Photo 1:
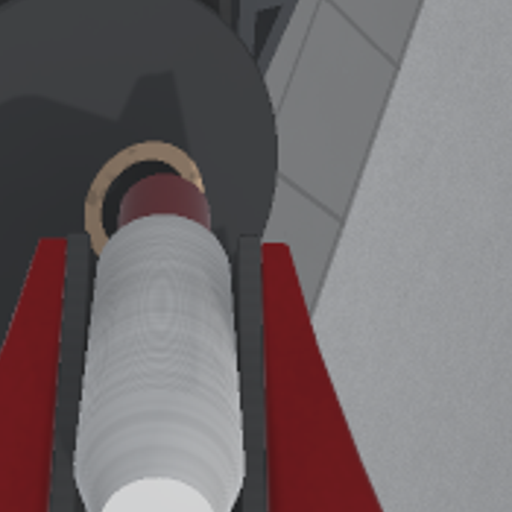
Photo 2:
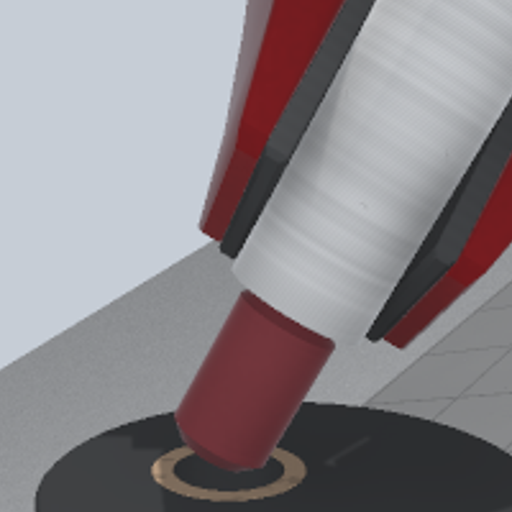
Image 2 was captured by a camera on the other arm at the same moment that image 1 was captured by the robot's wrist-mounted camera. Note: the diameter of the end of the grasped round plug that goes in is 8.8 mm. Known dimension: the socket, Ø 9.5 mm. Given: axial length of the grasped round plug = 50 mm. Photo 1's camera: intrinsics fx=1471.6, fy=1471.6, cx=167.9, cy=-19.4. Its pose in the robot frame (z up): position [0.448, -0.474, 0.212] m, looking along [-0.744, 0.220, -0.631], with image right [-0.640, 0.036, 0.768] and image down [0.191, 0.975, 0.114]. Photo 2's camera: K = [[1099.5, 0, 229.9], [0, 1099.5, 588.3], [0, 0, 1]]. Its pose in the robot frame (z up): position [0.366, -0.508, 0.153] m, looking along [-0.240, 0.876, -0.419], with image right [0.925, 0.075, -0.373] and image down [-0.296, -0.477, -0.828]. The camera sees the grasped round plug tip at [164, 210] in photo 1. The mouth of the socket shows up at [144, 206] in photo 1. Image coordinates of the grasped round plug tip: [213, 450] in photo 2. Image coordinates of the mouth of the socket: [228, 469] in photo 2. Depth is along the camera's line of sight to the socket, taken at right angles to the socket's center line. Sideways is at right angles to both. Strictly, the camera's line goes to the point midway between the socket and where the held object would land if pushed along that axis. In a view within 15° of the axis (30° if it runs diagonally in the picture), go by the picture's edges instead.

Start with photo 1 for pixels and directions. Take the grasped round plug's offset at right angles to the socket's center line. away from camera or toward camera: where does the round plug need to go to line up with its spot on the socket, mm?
toward camera, 1 mm
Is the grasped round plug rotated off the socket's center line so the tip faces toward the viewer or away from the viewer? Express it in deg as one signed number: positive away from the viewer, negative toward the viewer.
+21
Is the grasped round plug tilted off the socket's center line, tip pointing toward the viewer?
No
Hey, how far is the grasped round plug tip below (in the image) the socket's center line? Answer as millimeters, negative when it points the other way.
-1
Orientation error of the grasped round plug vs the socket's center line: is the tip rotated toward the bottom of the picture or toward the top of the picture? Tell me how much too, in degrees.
20° up
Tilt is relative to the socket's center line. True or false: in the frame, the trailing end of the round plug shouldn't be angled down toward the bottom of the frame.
True
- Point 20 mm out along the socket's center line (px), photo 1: [251, 278]
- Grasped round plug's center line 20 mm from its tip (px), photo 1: [162, 309]
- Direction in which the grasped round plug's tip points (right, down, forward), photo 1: [0.01, -0.26, 0.96]
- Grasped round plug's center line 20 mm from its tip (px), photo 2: [336, 236]
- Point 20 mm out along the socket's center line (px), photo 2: [228, 225]
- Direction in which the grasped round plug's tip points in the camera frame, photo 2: [-0.48, 0.77, 0.41]
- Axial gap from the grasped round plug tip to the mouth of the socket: 2 mm
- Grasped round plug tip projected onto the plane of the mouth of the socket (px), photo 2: [213, 468]
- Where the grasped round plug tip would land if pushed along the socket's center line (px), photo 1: [157, 205]
